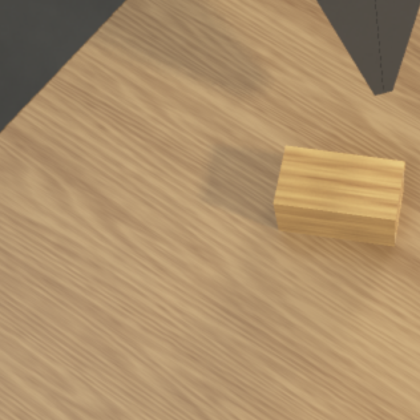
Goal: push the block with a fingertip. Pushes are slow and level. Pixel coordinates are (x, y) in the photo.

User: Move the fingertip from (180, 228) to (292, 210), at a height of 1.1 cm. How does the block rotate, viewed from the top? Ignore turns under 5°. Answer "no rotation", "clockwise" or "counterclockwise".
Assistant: no rotation
